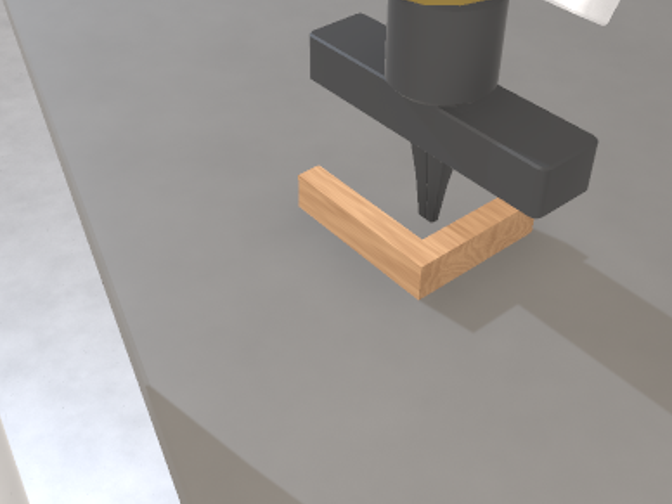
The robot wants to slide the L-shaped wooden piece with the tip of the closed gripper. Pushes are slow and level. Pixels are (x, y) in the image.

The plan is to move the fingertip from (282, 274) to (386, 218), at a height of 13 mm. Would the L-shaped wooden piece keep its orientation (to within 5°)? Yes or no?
No
